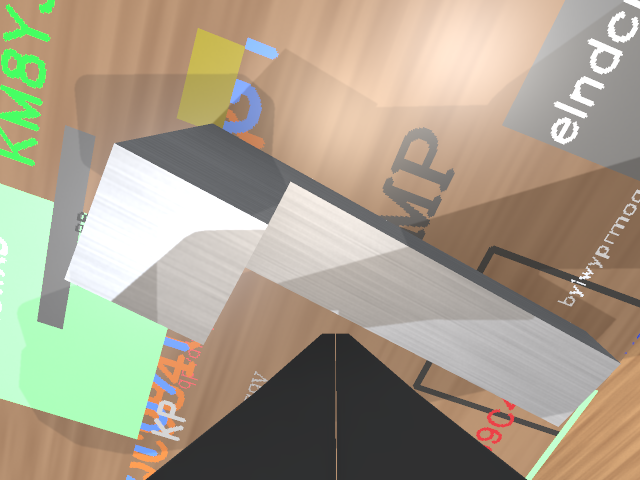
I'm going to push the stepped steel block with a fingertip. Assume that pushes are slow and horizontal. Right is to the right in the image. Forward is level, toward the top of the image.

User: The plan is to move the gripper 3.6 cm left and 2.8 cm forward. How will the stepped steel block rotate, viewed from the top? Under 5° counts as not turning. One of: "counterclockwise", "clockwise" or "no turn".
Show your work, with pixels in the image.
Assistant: The push goes from (335, 349) to (187, 248).
In the image, it goes mostly left.
The center of mass is at (347, 267). Projected to the push's height, it's at (348, 289).
The push's line passes below the center of mass.
Pushing left, below the center of mass, turns it clockwise.
Answer: clockwise
